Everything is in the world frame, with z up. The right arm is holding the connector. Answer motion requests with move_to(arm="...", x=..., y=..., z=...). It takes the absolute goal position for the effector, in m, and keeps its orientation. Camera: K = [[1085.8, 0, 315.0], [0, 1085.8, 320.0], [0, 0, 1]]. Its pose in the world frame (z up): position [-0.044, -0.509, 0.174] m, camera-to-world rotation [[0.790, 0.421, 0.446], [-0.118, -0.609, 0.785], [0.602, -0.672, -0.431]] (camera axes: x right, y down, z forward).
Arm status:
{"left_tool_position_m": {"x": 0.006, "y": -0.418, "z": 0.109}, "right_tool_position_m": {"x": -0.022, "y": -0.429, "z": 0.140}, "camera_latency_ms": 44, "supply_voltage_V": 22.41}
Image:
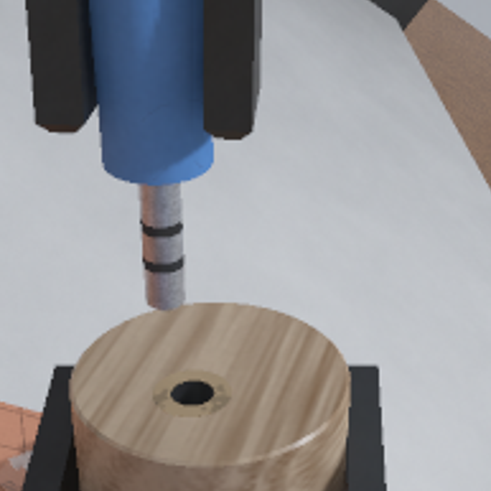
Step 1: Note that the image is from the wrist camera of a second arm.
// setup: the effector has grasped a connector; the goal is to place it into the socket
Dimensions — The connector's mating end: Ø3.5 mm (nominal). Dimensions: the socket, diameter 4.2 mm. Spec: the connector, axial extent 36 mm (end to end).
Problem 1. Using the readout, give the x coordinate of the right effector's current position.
-0.022

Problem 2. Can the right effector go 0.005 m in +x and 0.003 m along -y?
move_to(arm="right", x=-0.017, y=-0.432, z=0.140)

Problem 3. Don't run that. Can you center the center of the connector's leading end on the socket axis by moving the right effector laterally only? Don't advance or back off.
move_to(arm="right", x=-0.020, y=-0.428, z=0.141)
